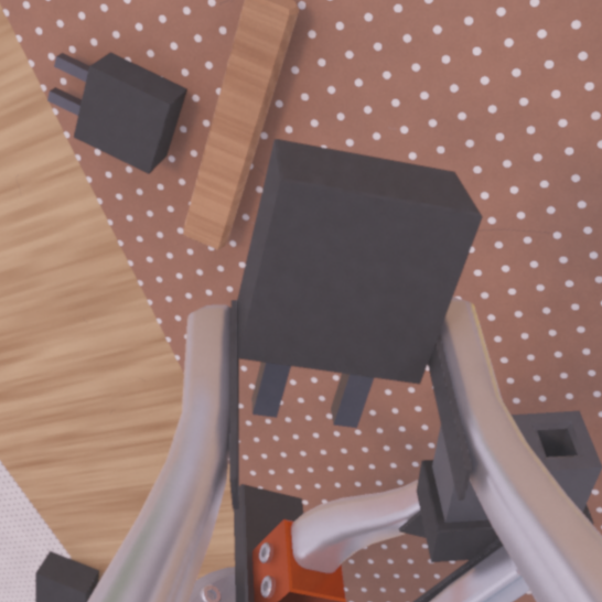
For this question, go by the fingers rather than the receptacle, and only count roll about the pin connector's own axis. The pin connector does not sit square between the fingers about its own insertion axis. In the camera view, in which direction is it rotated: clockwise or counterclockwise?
Counterclockwise

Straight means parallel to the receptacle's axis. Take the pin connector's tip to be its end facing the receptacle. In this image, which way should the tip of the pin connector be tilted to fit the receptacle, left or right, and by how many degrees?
Right, 9 degrees

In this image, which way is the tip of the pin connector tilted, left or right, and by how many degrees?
Left, 9 degrees

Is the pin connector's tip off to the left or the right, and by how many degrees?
The left, 9°

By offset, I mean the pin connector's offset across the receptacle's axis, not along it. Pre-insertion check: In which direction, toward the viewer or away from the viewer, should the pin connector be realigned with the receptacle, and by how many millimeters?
Away from the viewer, 10 mm

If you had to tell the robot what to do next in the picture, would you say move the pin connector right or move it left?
I'd say move it right.

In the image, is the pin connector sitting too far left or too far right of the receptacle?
Left

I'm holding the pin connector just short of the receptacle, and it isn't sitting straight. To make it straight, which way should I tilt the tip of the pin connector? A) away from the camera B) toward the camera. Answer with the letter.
A

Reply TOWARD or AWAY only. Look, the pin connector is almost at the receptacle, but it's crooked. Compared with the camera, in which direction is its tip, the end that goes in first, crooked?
TOWARD

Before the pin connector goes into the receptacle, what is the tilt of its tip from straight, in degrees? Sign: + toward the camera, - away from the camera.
+17°
